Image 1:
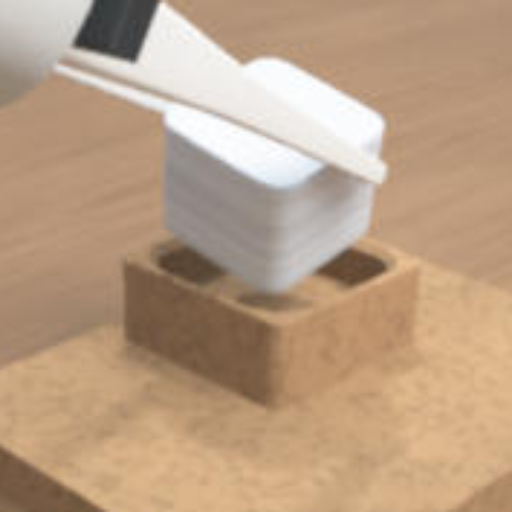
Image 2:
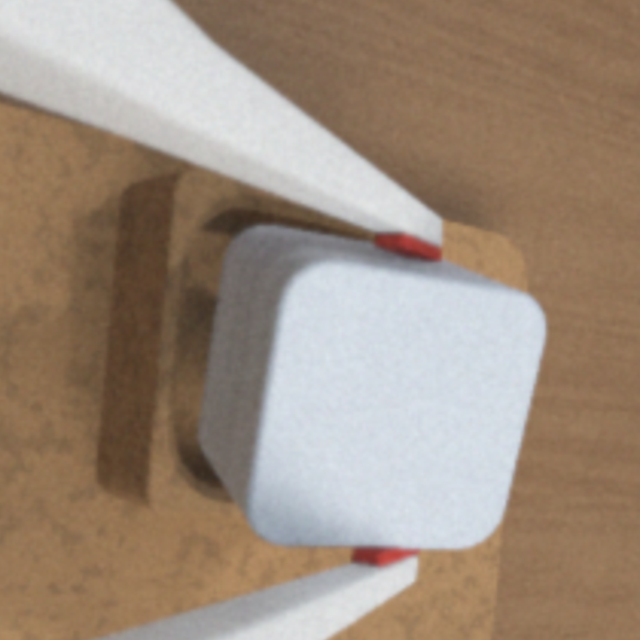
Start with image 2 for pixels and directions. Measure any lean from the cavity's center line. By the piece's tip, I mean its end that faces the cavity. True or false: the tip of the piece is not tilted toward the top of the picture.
False

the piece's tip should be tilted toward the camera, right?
yes

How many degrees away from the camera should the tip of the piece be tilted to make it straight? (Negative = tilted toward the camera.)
-13°

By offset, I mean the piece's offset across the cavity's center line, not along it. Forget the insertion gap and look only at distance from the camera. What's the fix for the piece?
Move it away from the camera.

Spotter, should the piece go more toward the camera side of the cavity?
No

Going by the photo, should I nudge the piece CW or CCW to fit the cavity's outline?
Nudge it 2° CW.

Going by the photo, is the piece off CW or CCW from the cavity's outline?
It's off 2° CCW.
